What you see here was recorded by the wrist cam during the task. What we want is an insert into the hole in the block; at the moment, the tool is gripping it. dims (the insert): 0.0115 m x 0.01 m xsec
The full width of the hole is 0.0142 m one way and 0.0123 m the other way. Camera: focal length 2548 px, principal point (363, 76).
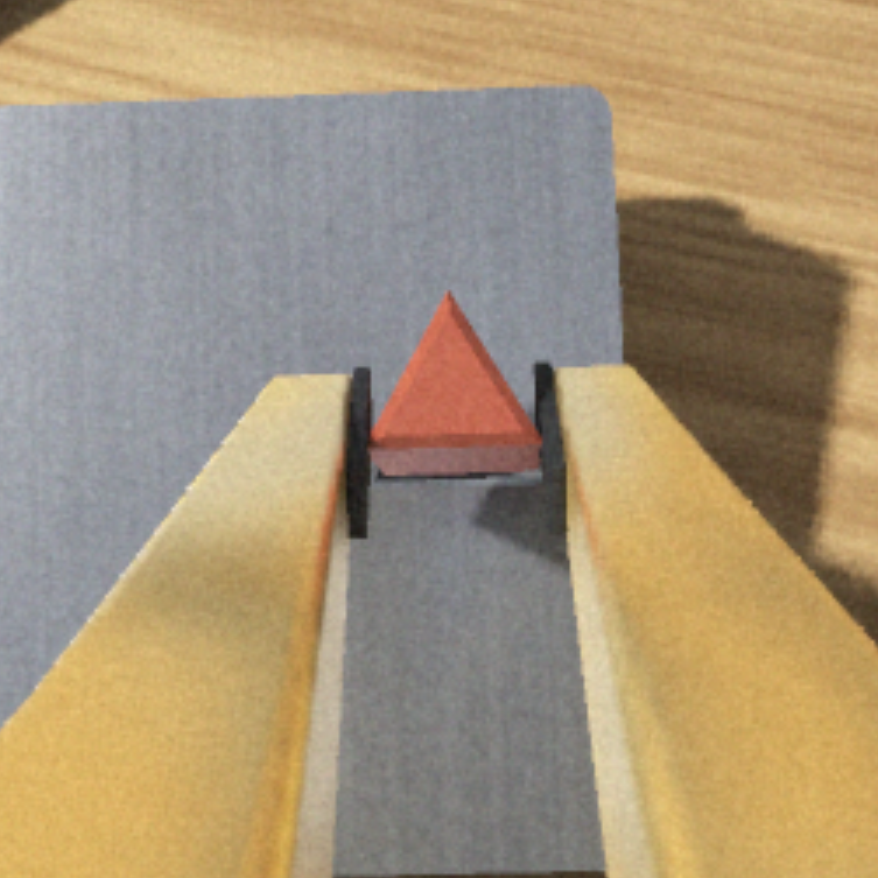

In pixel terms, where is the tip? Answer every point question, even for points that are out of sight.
(460, 429)
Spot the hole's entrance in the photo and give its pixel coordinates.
(460, 426)
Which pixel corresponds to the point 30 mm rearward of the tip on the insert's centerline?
(453, 400)
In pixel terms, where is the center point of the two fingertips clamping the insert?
(453, 396)
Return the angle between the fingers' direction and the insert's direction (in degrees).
24°
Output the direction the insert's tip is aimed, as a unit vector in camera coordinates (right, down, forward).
[0.05, 0.20, 0.98]
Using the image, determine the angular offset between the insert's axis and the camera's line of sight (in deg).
4°
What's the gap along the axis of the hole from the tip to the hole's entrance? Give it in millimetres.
Hard to tell when looking along the axis: about 4 to 26 mm. A side view would settle it.
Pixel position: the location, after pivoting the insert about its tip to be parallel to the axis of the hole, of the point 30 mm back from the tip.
(453, 400)
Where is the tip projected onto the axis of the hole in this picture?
(459, 420)
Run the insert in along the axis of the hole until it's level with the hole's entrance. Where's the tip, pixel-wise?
(461, 436)
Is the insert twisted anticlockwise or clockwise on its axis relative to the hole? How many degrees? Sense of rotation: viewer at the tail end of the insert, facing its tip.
0°
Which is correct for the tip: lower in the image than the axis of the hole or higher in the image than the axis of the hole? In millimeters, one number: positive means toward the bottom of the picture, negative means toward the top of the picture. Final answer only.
+1
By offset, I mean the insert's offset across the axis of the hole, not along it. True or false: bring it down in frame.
False
